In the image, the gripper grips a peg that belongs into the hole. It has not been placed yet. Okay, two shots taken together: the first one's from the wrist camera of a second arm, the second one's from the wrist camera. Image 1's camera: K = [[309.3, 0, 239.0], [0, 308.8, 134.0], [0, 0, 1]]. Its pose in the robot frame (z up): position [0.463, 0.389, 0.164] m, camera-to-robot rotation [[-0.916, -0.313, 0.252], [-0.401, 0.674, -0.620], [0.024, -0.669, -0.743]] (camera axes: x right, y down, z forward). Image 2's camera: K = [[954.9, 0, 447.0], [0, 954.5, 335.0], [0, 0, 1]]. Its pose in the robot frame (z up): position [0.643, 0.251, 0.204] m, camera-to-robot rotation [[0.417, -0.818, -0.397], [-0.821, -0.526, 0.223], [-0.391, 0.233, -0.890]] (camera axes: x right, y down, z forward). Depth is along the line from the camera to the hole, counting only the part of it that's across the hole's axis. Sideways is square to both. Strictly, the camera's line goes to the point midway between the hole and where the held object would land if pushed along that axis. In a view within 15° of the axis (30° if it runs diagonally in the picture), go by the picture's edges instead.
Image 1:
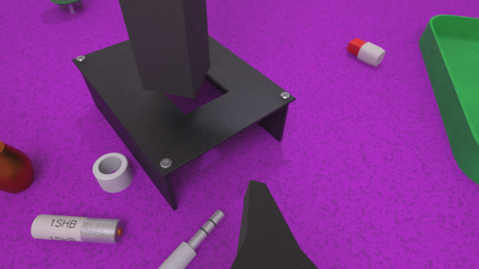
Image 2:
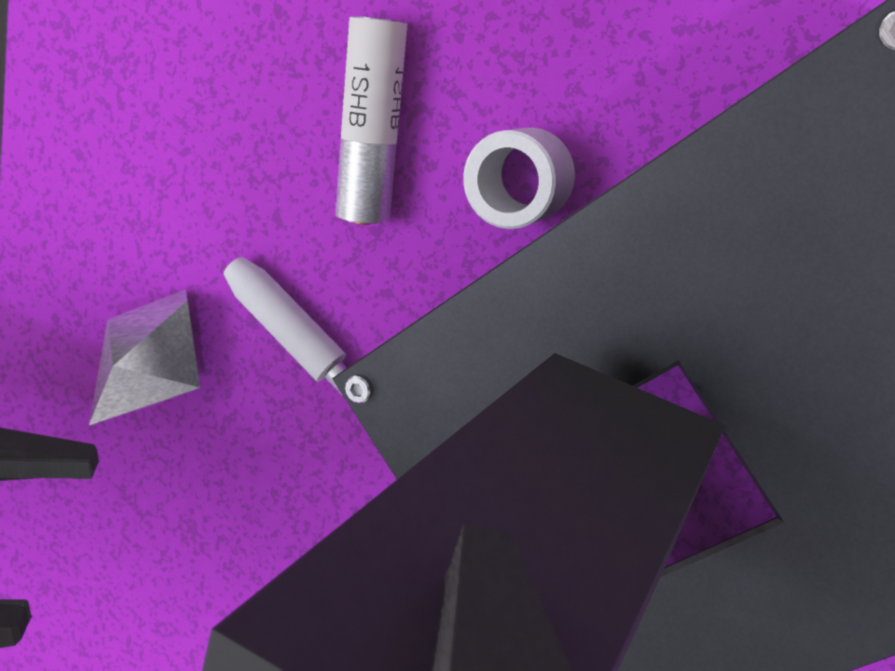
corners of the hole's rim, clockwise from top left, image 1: (157, 85), (199, 67), (227, 91), (184, 113)
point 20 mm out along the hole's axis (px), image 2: (628, 521)
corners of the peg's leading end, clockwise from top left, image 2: (554, 352), (725, 425), (660, 577), (503, 501)
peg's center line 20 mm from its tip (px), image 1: (173, 51)
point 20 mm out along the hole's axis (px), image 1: (189, 64)
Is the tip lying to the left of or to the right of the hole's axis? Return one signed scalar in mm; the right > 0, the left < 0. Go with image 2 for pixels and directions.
-8.5
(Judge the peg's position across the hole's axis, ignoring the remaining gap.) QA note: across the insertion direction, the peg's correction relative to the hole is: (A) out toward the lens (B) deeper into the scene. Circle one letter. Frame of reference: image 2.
B
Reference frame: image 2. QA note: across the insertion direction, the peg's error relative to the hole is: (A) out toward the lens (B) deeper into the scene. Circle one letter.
A
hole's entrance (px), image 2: (650, 481)
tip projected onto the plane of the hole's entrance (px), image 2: (624, 440)
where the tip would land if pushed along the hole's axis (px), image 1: (180, 93)
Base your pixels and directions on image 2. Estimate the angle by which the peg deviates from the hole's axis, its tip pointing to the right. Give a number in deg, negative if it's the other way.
1
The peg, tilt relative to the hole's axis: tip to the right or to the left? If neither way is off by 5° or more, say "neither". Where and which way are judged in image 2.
neither
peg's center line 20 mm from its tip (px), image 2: (578, 506)
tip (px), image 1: (178, 77)
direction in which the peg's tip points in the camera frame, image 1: [-0.02, 0.66, 0.75]
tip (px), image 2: (607, 465)
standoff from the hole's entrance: 14.2 mm
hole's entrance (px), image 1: (192, 88)
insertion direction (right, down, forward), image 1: [-0.02, 0.67, 0.74]
